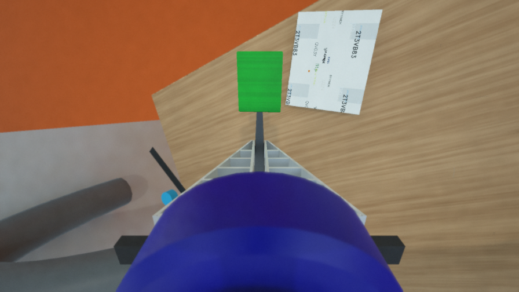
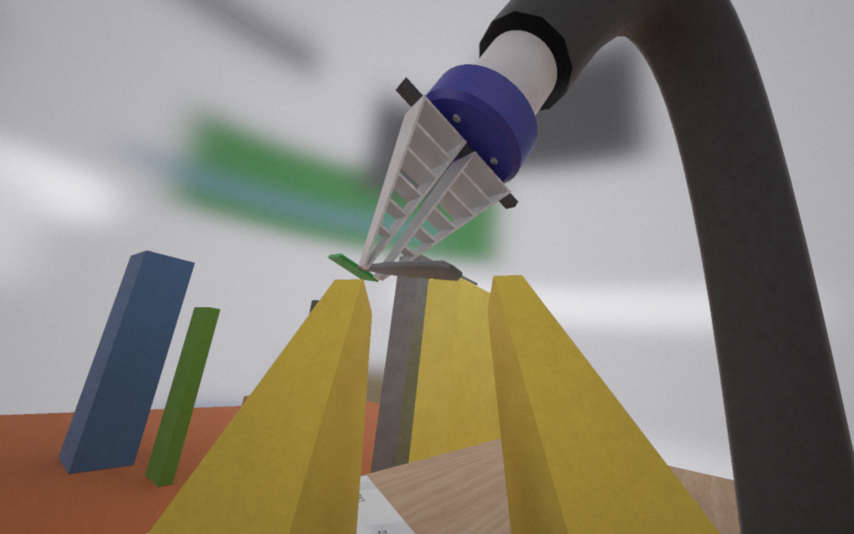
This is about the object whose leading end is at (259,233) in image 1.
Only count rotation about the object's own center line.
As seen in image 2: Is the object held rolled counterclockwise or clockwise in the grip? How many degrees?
4° counterclockwise
